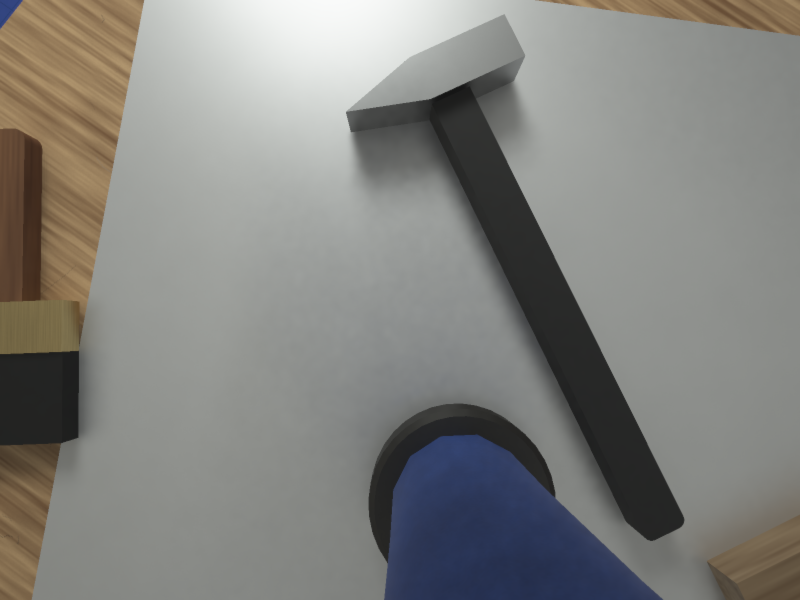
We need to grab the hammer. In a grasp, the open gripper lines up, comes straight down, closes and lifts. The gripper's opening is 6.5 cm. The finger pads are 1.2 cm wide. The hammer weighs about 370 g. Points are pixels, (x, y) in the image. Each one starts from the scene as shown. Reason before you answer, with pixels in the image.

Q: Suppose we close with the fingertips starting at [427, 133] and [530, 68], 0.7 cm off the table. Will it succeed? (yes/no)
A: Way in: clear.
The fingers overlap it by 1.6 cm from their tips.
Width at the pads: 5.2 cm
Once gripped, the pads press on it about 5° from head-on.
Weight: about 370 g
Center of mass: [460, 111], 1.4 cm horizontally from the middle of where it's gripped
The pads can hold that.
Answer: yes

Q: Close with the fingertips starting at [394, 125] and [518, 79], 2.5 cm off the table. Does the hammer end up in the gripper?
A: Way in: clear.
Between the pads: nothing. They close 0.7 cm short of it.
Answer: No

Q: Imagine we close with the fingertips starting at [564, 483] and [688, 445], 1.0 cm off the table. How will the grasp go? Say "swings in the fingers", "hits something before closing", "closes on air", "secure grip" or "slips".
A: Way in: clear.
The fingers overlap it by 0.8 cm from their tips.
Width at the pads: 2.3 cm
Once gripped, the pads press on it about 10° from head-on.
Weight: about 370 g
Center of mass: [460, 111], 19.7 cm horizontally from the middle of where it's gripped
That's more twist than the pads can resist.
Answer: swings in the fingers
